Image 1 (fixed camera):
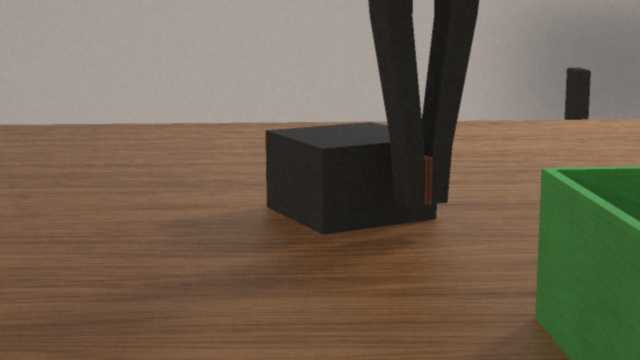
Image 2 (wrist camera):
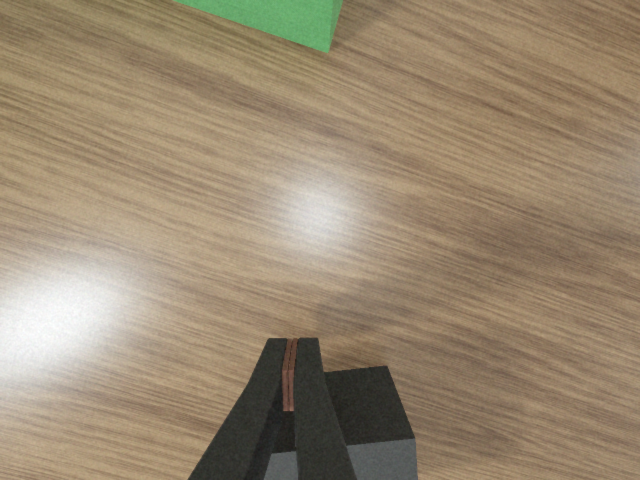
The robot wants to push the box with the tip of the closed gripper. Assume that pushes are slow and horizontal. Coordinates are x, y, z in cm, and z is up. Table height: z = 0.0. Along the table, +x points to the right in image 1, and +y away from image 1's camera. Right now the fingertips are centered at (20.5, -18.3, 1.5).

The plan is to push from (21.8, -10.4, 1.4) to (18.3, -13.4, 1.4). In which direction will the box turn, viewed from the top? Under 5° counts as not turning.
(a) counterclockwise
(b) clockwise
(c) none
c
